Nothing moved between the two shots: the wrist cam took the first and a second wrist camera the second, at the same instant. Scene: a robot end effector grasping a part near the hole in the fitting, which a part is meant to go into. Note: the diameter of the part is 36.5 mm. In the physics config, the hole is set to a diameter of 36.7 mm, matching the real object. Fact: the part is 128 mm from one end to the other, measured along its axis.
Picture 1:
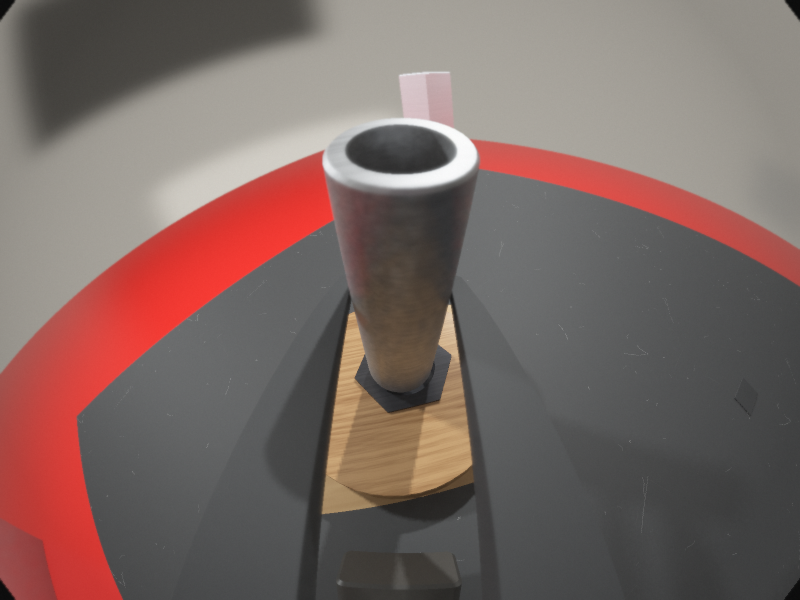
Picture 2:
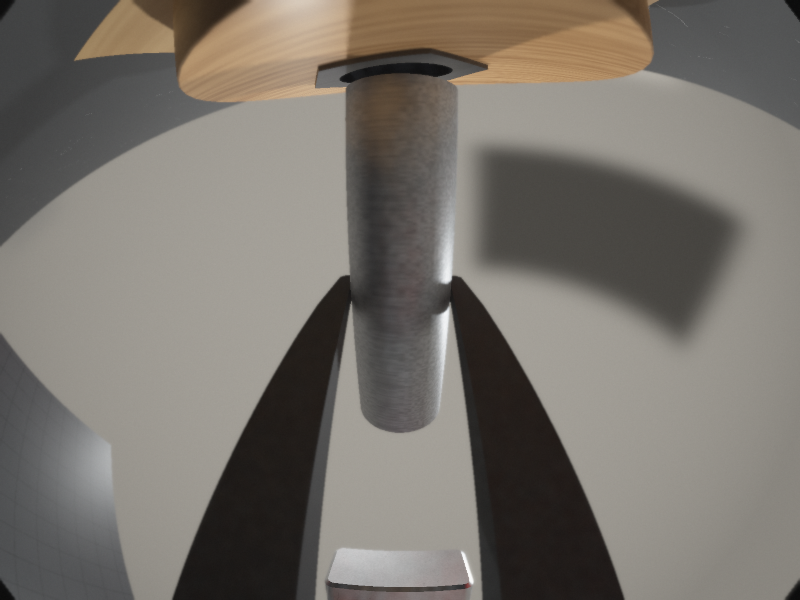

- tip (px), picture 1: (400, 361)
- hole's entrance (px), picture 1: (403, 366)
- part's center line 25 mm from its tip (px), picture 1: (400, 343)
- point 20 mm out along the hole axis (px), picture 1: (400, 348)
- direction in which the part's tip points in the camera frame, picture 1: [0.00, 0.55, 0.83]
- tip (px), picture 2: (401, 90)
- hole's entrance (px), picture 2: (396, 74)
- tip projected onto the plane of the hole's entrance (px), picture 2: (400, 73)
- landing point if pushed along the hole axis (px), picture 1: (401, 366)
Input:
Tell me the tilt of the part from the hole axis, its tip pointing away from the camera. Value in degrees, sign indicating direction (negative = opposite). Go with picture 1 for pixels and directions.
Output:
+9
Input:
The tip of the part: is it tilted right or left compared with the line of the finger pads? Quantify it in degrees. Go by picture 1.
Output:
0°
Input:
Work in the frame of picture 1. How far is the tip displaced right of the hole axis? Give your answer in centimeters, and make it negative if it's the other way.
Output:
-0.1
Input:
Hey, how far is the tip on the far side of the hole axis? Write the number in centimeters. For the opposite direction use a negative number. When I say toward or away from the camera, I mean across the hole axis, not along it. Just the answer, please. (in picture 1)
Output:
0.0
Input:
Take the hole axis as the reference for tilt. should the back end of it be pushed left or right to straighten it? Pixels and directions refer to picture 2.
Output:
right
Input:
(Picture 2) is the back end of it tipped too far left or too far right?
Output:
left
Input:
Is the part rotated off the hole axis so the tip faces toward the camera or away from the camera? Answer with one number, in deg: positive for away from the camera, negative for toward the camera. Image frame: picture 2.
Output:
+9
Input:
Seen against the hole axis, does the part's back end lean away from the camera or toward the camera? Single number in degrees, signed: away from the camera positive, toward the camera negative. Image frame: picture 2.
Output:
-9
